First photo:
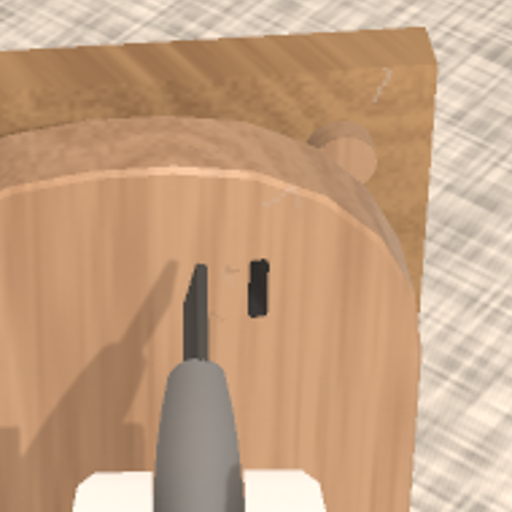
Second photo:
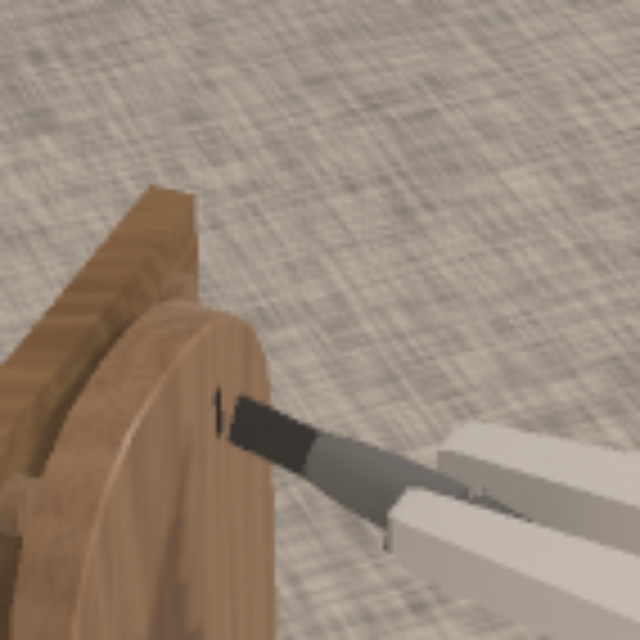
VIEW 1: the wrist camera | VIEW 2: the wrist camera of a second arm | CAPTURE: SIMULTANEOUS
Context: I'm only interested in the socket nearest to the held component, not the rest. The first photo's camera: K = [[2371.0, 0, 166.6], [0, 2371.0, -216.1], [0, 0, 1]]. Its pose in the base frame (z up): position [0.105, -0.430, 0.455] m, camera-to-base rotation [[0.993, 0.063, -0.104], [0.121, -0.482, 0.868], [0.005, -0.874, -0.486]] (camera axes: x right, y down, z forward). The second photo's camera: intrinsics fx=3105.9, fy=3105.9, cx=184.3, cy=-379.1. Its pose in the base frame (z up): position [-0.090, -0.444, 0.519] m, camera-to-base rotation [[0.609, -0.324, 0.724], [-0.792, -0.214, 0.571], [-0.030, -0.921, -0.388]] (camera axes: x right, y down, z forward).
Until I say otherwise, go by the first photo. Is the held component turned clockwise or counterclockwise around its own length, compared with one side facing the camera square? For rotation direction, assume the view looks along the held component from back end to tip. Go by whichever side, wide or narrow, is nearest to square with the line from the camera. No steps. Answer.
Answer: clockwise

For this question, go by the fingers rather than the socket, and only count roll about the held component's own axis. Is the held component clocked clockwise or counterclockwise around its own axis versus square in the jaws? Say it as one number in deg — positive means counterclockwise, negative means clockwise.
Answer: -13

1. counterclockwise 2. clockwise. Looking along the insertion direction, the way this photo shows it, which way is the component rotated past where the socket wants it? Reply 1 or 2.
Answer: 2

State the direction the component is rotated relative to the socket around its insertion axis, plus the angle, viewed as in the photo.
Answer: clockwise, 11°

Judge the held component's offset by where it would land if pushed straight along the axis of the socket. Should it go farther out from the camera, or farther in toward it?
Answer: Farther out from the camera, 5.0 mm.

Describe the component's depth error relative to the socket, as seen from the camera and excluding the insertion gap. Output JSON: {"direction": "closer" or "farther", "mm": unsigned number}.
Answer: {"direction": "closer", "mm": 5.0}

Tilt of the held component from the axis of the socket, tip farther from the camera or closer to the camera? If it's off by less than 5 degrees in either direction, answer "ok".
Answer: closer

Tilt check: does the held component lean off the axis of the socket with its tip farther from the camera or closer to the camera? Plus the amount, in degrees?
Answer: 7 degrees closer

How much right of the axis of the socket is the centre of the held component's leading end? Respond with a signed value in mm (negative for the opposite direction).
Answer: -4.4

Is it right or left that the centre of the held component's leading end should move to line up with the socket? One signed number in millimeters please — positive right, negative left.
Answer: +4.4

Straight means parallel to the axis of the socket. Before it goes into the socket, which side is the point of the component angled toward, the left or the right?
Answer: It's angled toward the right.

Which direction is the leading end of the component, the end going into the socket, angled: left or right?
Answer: right
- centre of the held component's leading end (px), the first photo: [194, 285]
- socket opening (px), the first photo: [258, 288]
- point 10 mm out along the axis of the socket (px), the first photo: [278, 385]
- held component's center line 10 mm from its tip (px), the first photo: [196, 401]
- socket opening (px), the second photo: [218, 412]
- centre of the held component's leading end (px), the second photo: [234, 417]
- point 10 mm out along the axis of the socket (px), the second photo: [318, 438]
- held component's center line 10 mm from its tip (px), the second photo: [331, 463]
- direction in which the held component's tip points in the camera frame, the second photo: [-0.86, -0.30, 0.41]
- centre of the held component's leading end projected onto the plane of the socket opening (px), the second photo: [194, 407]
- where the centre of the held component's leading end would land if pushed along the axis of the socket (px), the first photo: [188, 248]

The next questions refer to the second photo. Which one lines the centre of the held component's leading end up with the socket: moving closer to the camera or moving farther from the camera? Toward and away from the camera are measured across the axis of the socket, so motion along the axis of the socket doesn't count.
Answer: farther
